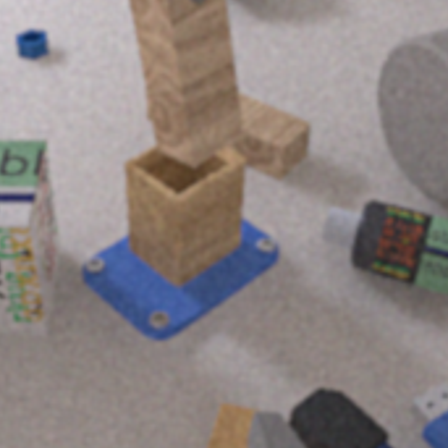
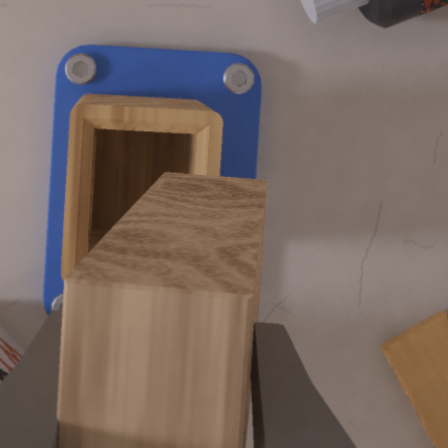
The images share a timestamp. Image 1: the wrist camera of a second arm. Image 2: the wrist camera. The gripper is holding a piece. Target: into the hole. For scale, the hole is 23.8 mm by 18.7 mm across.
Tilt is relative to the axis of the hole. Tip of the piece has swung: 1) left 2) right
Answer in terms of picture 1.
2
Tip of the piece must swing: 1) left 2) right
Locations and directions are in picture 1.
1
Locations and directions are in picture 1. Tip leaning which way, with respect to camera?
Toward the camera.
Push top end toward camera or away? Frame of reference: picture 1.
toward
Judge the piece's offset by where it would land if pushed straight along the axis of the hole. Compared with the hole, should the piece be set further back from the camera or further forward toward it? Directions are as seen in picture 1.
Further back
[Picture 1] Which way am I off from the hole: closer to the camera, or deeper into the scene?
Closer to the camera.
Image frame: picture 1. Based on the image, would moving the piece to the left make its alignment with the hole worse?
No
